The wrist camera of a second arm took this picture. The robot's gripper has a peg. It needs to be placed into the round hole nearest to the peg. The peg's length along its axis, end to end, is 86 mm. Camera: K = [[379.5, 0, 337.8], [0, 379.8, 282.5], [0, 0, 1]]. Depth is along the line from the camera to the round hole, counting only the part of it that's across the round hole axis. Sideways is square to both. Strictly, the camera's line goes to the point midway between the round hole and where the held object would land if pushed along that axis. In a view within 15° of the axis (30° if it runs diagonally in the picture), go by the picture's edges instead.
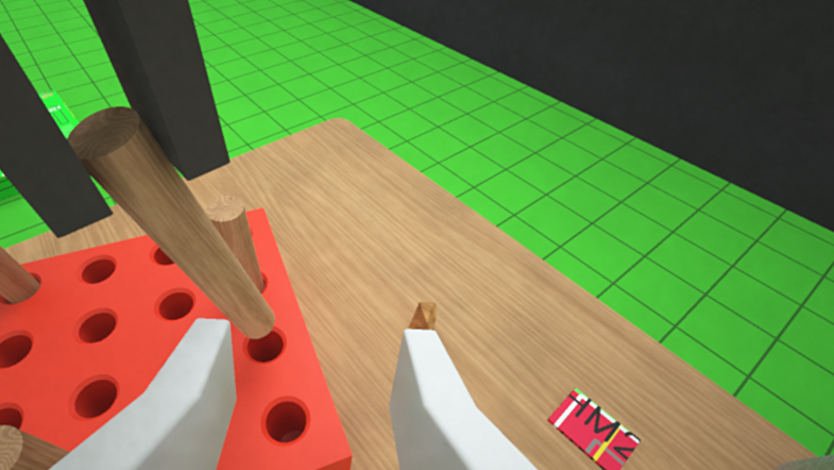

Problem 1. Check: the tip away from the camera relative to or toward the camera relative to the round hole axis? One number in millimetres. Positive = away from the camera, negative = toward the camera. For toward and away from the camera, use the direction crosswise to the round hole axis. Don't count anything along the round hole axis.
0.4
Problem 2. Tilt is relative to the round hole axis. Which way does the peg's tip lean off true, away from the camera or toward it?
Away
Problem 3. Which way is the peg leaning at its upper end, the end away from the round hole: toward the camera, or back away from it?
Toward the camera
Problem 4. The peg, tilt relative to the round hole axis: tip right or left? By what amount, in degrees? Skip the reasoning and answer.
right, 10.4°
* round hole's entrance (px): (264, 343)
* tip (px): (257, 321)
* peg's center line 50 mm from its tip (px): (195, 245)
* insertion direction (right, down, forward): [0.00, 0.60, 0.80]
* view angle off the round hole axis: 29.5°
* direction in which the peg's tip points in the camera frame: [0.14, 0.48, 0.86]
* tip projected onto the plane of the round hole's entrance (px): (264, 343)
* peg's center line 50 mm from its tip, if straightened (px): (226, 224)
